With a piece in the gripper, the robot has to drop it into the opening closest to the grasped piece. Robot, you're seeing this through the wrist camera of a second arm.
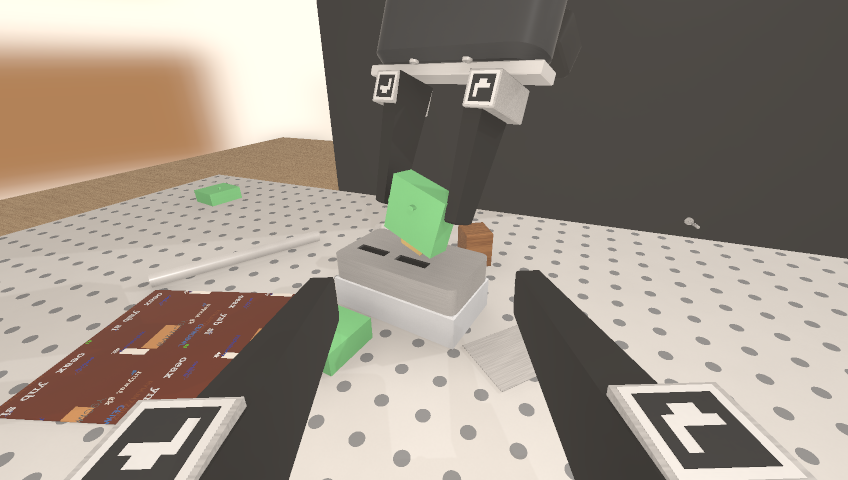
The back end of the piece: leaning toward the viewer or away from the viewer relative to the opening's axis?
Toward
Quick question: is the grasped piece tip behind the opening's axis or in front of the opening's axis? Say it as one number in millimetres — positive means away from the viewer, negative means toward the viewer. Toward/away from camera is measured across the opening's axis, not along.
2.7
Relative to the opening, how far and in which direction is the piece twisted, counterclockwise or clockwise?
It's twisted 9° clockwise.
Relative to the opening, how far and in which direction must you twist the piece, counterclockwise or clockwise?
Twist it 9° counterclockwise.
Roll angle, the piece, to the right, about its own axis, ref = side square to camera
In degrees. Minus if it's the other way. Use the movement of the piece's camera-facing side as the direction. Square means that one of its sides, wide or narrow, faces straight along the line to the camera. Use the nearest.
-36
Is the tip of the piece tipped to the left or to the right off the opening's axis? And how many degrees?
13° left
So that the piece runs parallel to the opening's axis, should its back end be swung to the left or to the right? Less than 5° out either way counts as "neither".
Left
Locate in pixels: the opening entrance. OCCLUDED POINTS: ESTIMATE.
(412, 261)
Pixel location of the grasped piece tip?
(411, 248)
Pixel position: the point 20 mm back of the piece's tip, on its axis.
(418, 220)
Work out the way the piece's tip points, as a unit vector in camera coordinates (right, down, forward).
[-0.21, 0.82, 0.54]
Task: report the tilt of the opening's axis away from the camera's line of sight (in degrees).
61
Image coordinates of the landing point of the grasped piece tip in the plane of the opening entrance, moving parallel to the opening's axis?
(412, 259)
